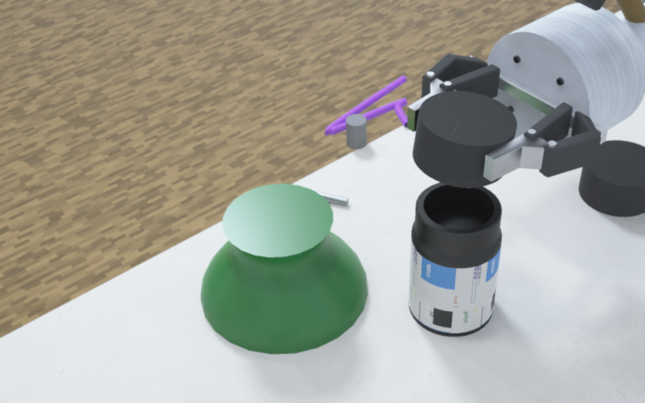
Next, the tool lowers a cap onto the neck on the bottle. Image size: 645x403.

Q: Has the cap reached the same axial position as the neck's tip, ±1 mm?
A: No
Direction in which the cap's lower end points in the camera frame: [-0.07, 0.78, 0.63]
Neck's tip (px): x=458, y=206
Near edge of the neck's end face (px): x=456, y=233
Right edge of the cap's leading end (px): x=506, y=166
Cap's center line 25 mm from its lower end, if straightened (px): x=462, y=124
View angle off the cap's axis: 55 degrees
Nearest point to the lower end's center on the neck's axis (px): x=461, y=165
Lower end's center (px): x=459, y=158
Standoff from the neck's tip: 31.6 mm
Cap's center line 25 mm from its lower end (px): x=466, y=124

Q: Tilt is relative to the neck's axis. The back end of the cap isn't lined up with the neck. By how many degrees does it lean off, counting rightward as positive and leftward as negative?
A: +6°

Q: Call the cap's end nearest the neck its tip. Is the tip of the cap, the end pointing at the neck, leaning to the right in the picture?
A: No

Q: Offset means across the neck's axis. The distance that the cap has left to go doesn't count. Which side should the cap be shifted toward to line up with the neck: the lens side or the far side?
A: the lens side

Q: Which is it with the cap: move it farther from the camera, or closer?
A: Move it closer to the camera, 6.6 mm.
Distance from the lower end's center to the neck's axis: 6.8 mm
